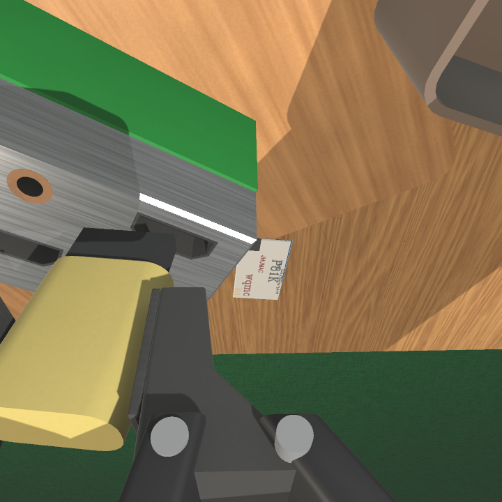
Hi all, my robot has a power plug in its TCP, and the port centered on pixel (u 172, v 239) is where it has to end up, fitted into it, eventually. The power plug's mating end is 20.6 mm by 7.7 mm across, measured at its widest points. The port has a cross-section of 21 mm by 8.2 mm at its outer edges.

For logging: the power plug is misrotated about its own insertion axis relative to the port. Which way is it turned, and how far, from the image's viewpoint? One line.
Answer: counterclockwise 28 degrees
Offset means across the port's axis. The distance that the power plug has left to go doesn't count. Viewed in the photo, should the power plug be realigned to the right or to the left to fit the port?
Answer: Right
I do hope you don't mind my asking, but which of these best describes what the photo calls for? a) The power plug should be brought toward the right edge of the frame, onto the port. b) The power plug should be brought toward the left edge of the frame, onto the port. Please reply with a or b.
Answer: a
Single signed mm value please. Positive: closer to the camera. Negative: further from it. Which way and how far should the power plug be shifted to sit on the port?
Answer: -8.6
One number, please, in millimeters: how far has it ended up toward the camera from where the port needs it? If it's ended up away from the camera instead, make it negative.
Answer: +8.6 mm
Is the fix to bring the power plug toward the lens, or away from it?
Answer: Away from the lens, 8.6 mm.
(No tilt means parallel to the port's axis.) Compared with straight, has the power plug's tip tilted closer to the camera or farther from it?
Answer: Farther from the camera.
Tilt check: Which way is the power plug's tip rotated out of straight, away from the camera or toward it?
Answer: The tip is rotated 3° away from the camera.
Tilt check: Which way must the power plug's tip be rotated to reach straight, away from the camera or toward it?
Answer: The tip must be rotated 3° toward the camera.
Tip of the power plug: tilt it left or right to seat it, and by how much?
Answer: Left by 7°
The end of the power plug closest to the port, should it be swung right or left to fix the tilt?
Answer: It should be swung left.
